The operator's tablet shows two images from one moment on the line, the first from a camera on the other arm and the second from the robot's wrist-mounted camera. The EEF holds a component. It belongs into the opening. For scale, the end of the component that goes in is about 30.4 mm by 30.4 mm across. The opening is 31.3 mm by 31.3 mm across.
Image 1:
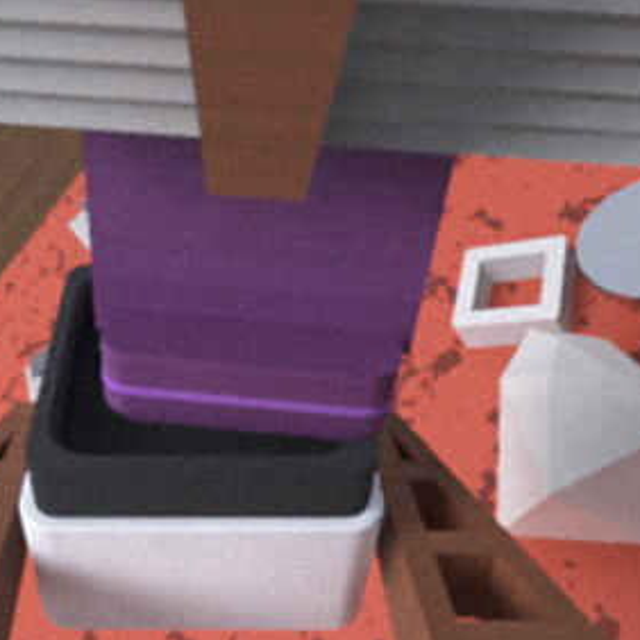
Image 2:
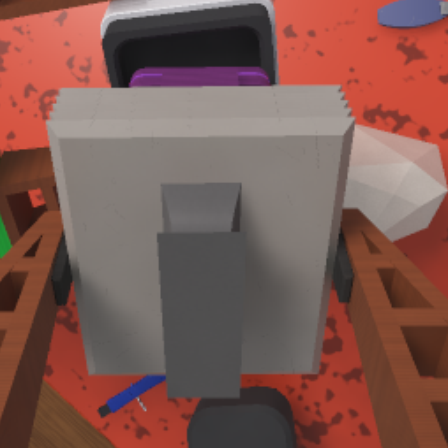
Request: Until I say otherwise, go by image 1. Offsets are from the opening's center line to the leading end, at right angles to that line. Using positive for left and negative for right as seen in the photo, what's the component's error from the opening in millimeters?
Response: -5.9 mm

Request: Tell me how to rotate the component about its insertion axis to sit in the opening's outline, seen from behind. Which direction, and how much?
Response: Counterclockwise, 7 degrees

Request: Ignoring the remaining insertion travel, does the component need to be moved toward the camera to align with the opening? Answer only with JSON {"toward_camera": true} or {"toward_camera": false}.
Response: {"toward_camera": true}

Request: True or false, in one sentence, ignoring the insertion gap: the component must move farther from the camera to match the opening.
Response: False, it must not move farther from the camera.
